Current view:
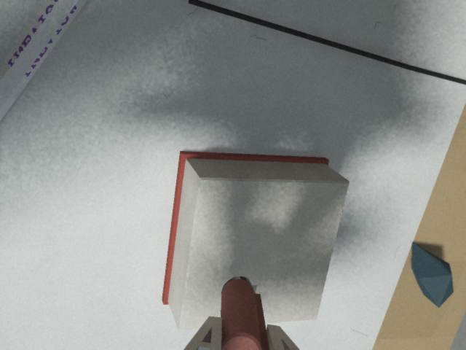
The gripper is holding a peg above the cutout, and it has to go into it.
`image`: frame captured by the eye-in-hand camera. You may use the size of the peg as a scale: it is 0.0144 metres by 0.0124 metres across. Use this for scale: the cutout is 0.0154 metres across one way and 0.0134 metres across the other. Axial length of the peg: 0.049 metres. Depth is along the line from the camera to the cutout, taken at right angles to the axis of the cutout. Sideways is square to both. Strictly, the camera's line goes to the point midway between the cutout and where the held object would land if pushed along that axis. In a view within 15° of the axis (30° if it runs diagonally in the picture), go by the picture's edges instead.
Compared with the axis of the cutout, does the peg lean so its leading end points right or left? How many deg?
Right, 9°
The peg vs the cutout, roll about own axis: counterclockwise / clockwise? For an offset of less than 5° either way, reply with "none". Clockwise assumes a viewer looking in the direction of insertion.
none
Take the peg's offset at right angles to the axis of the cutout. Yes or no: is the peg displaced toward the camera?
Yes
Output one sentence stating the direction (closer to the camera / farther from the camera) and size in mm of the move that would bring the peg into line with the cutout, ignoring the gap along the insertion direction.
Move it 11 mm farther from the camera.
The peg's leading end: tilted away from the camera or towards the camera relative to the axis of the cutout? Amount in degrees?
Away, 22°
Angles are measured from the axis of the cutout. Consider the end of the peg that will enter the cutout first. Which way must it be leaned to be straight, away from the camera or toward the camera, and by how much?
Toward the camera, 22°
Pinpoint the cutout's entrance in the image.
(236,290)
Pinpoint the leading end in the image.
(238,294)
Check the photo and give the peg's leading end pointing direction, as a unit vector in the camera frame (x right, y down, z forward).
[0.00, -0.12, 0.99]
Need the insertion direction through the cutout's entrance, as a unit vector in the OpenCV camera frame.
[-0.32, -0.36, 0.88]
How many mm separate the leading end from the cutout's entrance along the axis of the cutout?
16 mm
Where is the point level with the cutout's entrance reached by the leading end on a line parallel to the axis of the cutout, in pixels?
(225,272)
